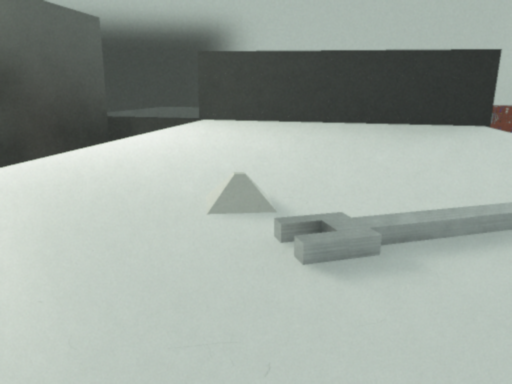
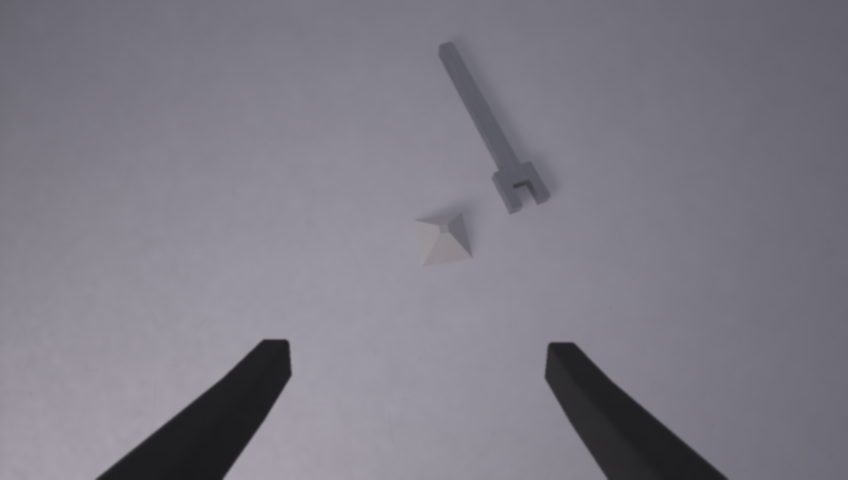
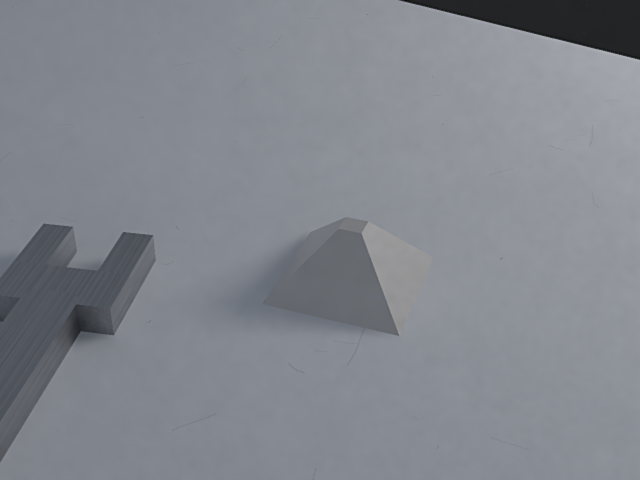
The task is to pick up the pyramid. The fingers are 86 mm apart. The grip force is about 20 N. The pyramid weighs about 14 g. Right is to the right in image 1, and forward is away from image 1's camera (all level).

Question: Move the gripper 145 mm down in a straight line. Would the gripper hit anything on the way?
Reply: No.
